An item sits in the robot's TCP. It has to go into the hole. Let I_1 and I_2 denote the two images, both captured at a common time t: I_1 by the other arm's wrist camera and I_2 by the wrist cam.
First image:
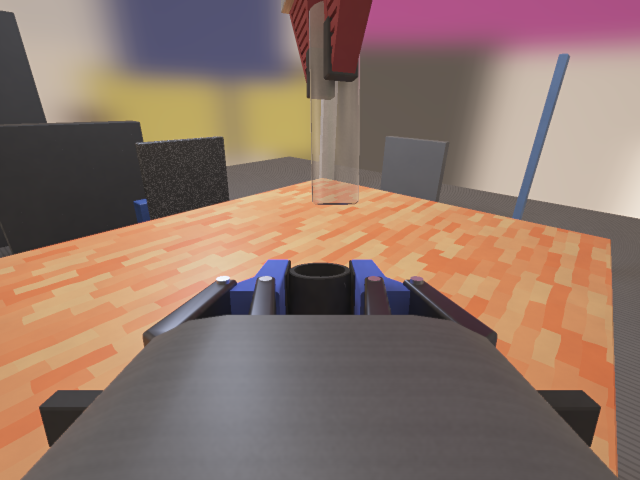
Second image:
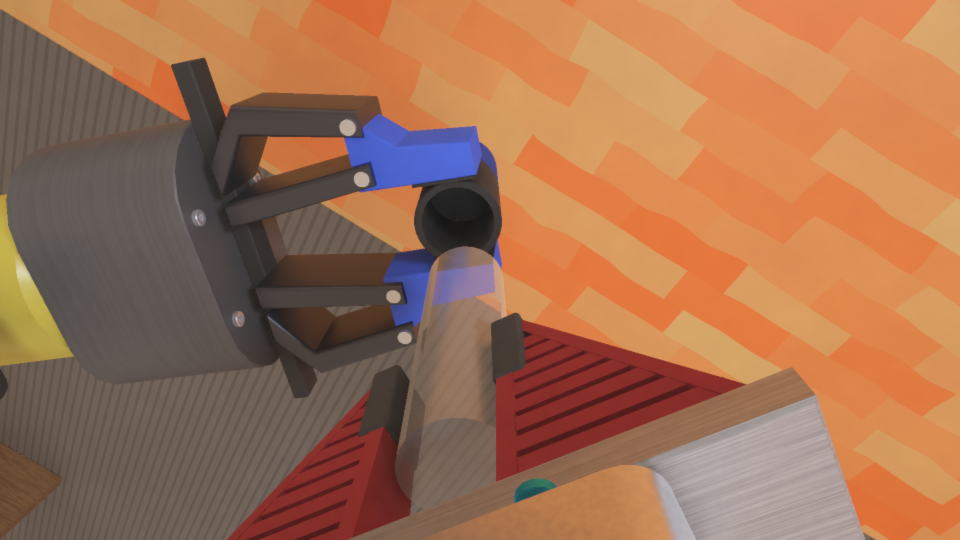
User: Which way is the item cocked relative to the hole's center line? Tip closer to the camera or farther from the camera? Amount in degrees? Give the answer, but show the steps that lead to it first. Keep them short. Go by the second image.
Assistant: Tip at (465, 279)
50 mm back along its center line: (461, 388)
If it were straight, that would be at (460, 389)
The difference has a component of 1.8 px closer to the camera
At about 4.43 px/mm, that's 1.8 / 4.43 = 0.4 mm
Its tail end leans asin(0.4 / 50) = 0° that way
Final answer: 0°
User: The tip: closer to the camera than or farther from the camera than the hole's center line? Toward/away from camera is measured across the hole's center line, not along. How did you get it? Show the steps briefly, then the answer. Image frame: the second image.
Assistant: The second image: tip at (465, 279), hole at (457, 222)
The first image: tip at (335, 203), hole at (319, 269)
Let g be the gap along the axis, d the offset away from the second image's camera, and s the offset to the right in the second image
s ≈ 3.4 mm
In the second image it looks 14.7 mm out along the axis: 0.33 g + 0.94 d - 0.03 s = 14.7
In the first image it looks 27.3 mm out along the axis: 0.97 g - 0.07 d + 0.25 s = 27.3
Solving: g = 27.7 mm, d = 6.0 mm
Final answer: farther
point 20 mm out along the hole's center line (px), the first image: (319, 223)
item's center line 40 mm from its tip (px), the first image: (334, 103)
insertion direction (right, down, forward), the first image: [0.00, 0.99, 0.17]
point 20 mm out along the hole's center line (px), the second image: (455, 247)
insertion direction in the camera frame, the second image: [0.00, -0.40, 0.92]
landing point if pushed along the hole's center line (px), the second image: (467, 241)
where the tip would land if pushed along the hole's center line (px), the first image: (335, 268)
